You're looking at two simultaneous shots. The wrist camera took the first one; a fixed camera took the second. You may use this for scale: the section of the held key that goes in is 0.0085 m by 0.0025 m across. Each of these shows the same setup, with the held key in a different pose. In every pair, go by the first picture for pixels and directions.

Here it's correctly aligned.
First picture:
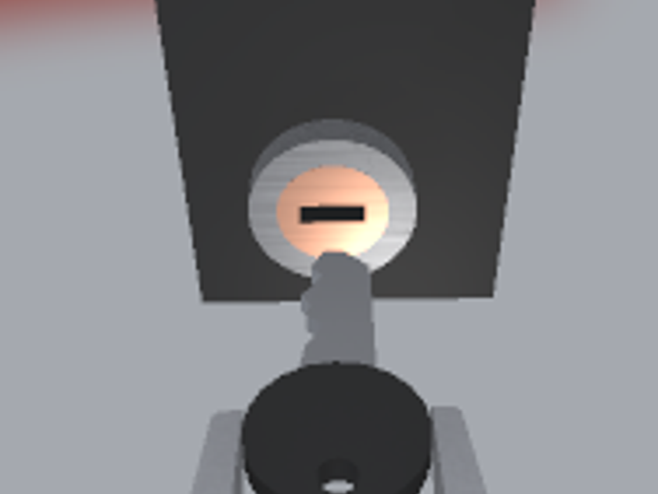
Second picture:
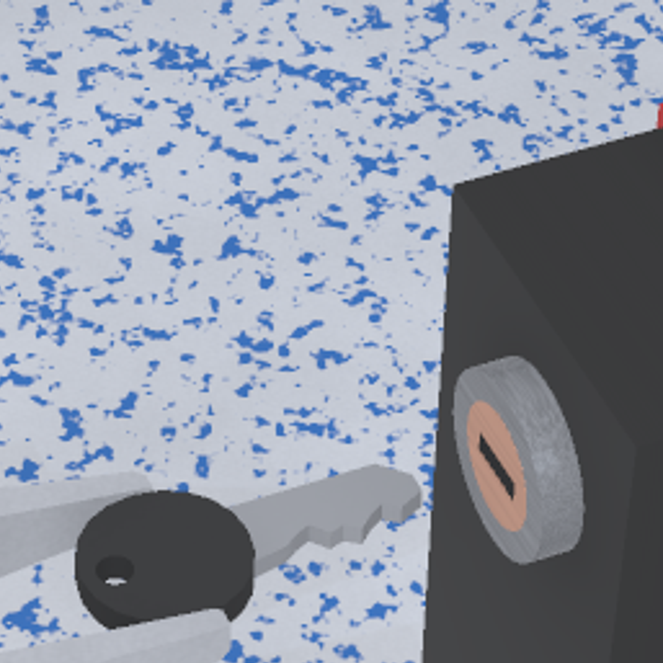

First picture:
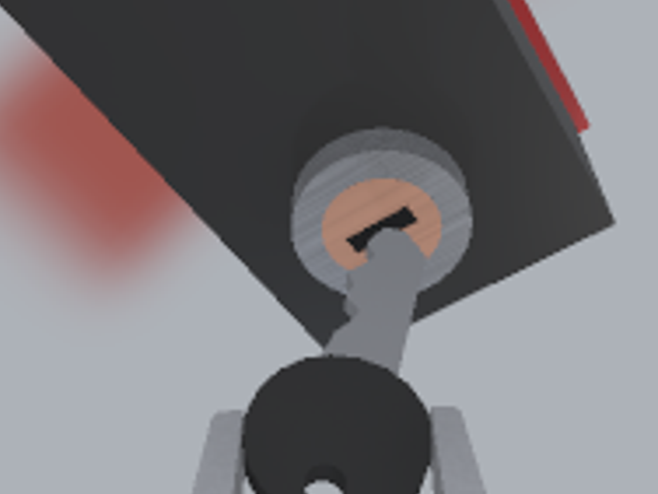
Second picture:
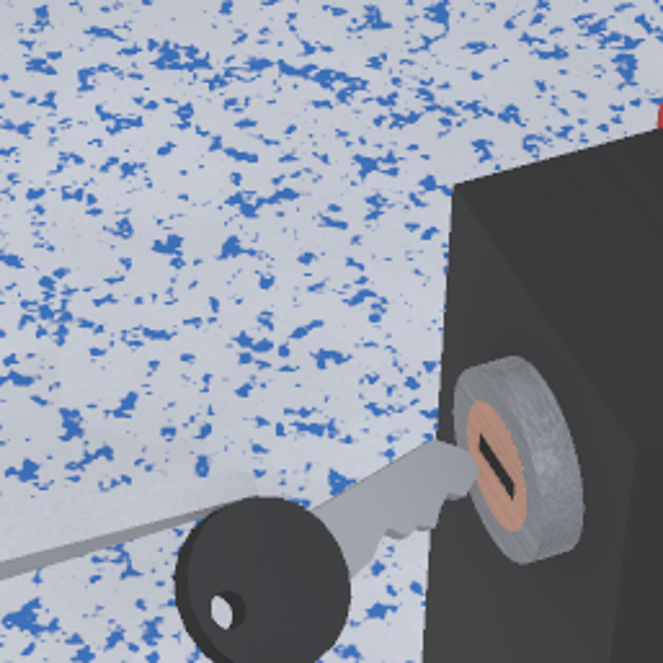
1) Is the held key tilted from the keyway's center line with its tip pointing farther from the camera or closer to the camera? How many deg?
Closer, 8.6°
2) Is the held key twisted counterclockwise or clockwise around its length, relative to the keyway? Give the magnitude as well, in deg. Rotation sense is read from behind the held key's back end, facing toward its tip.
Clockwise, 40.1°
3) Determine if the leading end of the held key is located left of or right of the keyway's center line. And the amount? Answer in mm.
Right, 1.4 mm
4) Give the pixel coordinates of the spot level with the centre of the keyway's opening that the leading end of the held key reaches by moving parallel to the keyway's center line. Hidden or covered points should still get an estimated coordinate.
(392, 223)

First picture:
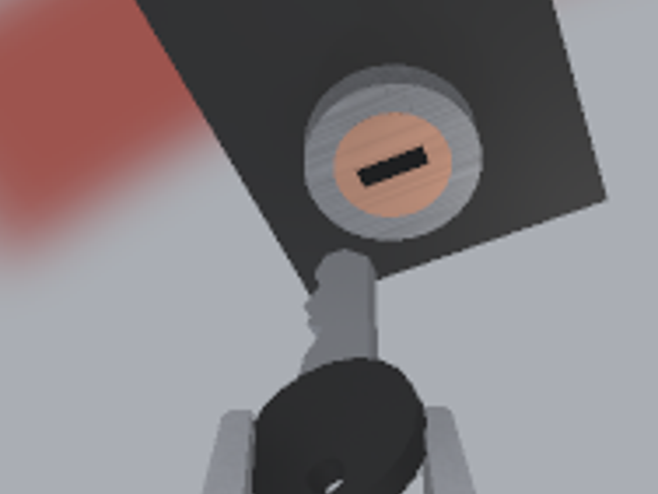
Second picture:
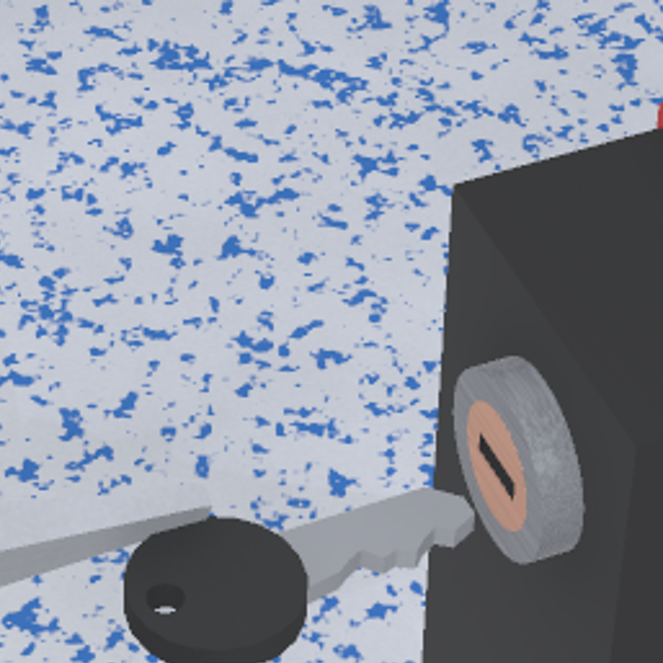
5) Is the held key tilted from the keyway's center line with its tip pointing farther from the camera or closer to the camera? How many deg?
Closer, 1.6°
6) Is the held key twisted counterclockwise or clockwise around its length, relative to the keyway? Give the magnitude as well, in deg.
Counterclockwise, 0.3°
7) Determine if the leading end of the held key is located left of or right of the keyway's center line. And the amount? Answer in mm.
Left, 7.0 mm
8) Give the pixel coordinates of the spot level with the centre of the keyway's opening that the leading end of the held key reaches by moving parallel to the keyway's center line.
(339, 222)

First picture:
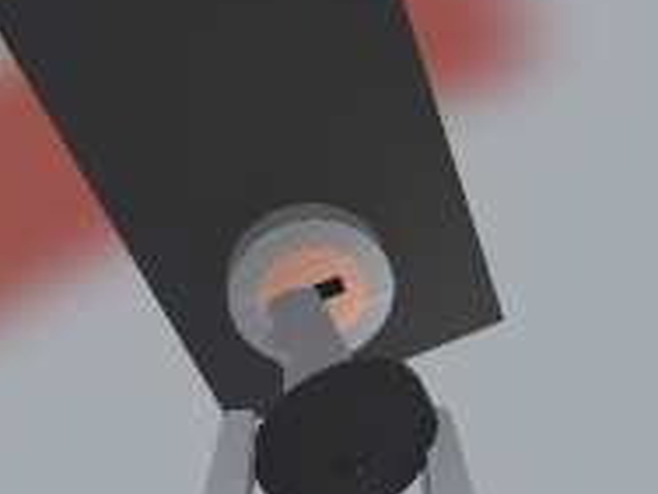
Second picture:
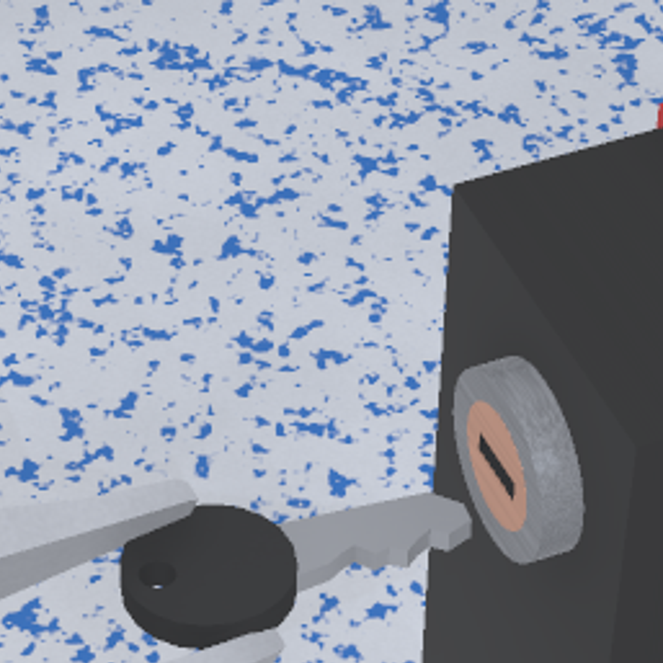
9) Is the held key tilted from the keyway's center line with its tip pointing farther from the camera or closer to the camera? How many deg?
Farther, 0.9°
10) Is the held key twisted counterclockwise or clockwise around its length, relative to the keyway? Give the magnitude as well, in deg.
Counterclockwise, 3.7°
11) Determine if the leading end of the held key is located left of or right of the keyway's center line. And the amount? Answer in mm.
Left, 3.6 mm
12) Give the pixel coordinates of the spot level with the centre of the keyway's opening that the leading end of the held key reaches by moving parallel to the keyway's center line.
(280, 282)

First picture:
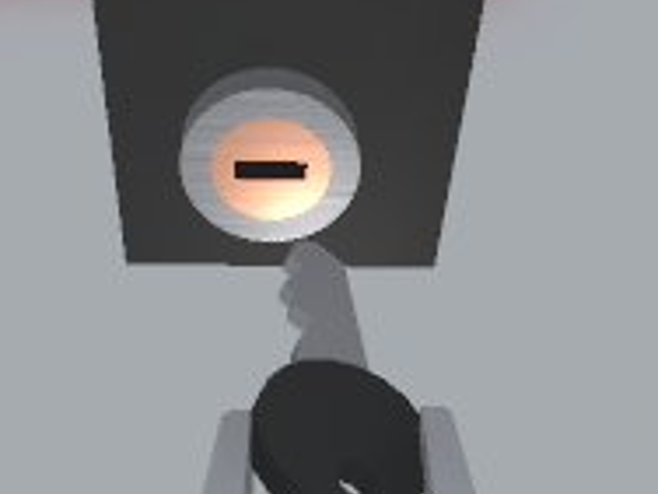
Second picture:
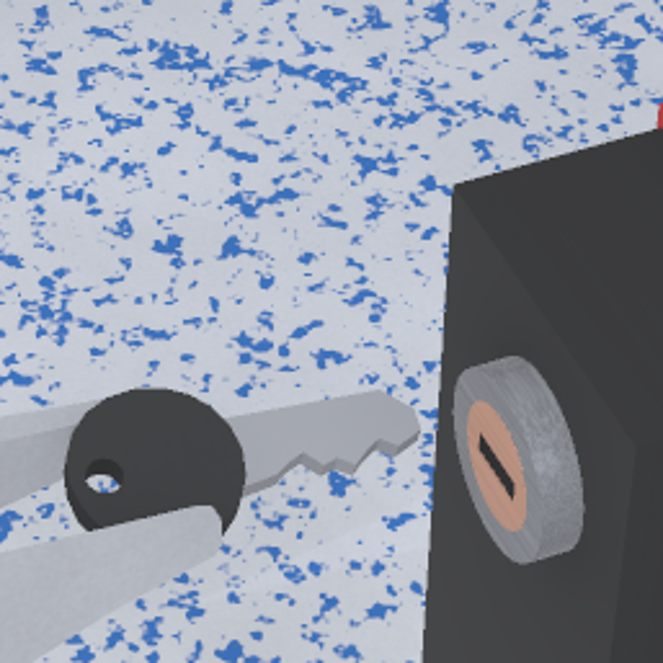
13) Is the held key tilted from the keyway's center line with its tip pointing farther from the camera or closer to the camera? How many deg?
Closer, 2.6°
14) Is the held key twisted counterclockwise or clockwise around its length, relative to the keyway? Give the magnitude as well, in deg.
Clockwise, 17.6°
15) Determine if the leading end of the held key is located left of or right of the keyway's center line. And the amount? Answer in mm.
Right, 3.6 mm
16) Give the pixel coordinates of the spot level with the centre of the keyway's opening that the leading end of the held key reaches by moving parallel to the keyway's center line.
(301, 209)

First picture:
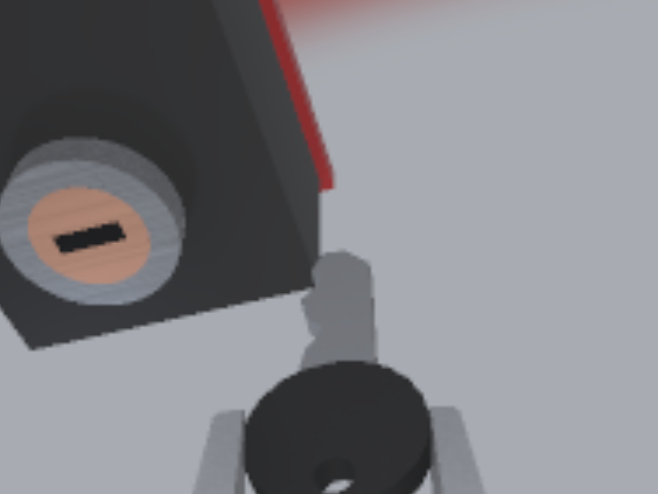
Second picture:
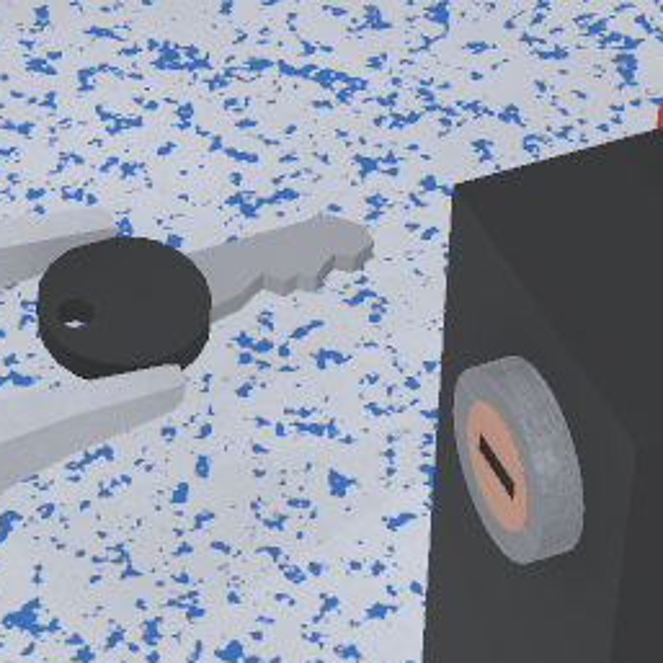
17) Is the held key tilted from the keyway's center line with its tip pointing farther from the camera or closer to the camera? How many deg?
Farther, 0.1°
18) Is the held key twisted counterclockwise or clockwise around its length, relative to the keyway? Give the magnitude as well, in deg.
Clockwise, 5.0°
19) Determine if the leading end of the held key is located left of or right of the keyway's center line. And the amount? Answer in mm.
Right, 29.5 mm
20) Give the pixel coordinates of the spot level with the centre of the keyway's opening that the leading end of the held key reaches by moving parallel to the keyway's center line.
(335, 247)
